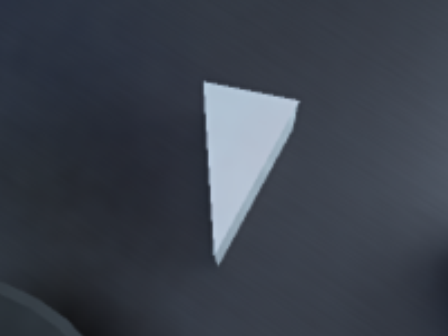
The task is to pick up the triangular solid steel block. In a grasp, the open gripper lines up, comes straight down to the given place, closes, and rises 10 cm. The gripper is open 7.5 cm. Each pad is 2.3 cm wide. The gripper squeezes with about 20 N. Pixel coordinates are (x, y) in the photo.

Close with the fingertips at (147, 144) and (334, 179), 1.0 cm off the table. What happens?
It's held firmly, and lifts cleanly.
